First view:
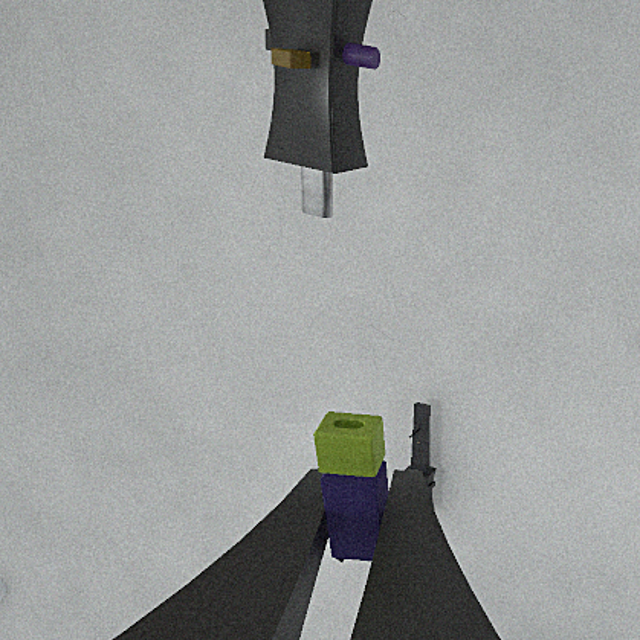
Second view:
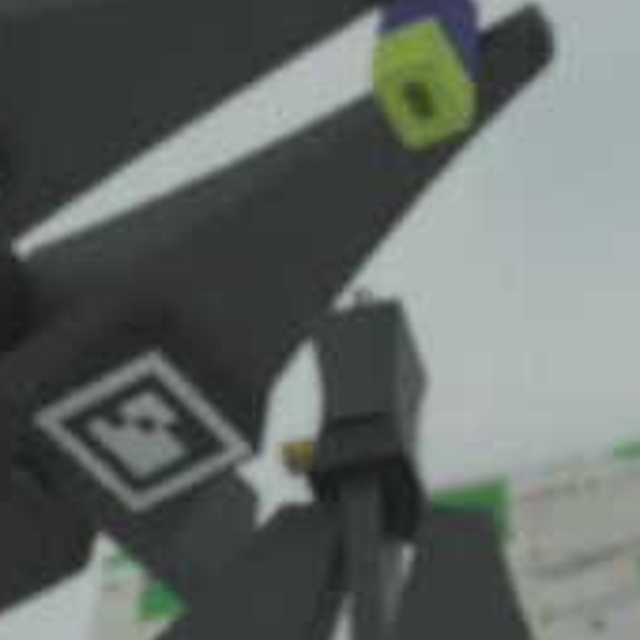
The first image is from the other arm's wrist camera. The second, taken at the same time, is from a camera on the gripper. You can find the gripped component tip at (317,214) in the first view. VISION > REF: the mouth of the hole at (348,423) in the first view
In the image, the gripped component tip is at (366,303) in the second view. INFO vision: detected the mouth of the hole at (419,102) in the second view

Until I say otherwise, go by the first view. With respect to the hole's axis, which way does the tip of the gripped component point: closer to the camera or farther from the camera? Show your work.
If it were straight, the gripped component would be seen about 74° from end-on
It's seen about 76° from end-on
Its tail end leans 76 - 74 = 2° farther from the camera, so its tip points closer to the camera
Answer: Closer
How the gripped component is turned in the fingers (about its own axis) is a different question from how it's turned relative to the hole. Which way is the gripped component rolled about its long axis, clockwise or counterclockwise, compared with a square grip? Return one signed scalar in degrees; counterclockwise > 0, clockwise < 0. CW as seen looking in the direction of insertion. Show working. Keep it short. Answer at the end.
Across its tip, its midline runs from (303,211) to (331,217)
Square in the fingers, that would run from (304,210) to (329,218)
So it's rolled about 9° counterclockwise
Answer: 9
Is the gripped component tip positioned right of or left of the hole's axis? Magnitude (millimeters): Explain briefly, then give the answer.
Tip at (317,214), hole at (348,423)
Gap along the axis ≈ 28.9 mm
Pushed straight in, it lands at (343,432)
Its miss has a component of 5.9 px left
Scale that way ≈ 7.64 px/mm
Offset = 5.9 / 7.64 = 0.8 mm
Answer: 0.8 mm left
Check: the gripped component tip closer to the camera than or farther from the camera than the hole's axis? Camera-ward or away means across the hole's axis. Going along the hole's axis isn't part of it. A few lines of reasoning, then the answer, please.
The first view: tip at (317,214), hole at (348,423)
The second view: tip at (366,303), hole at (419,102)
Let g be the gap along the axis, d the offset away from the first view's camera, and s the offset to the right in the first view
s ≈ -0.8 mm
In the first view it looks 23.4 mm out along the axis: 0.85 g + 0.53 d = 23.4
In the second view it looks 15.3 mm out along the axis: 0.49 g - 0.72 d + 0.5 s = 15.3
Solving: g = 28.9 mm, d = -2.2 mm
Answer: Closer
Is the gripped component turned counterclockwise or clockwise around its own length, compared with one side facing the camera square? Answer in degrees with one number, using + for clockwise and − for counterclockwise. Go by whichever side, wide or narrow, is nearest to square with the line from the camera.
33
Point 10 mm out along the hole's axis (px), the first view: (340,357)
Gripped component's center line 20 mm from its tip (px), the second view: (372,491)
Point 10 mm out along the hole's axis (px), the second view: (411,162)
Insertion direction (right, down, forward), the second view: [-0.07, -0.64, 0.76]
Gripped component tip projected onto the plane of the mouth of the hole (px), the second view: (396,111)
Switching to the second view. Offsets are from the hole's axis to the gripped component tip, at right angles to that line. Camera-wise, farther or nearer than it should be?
Farther
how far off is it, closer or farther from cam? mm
farther, 1.2 mm
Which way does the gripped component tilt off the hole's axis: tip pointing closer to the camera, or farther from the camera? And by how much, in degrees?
2° closer
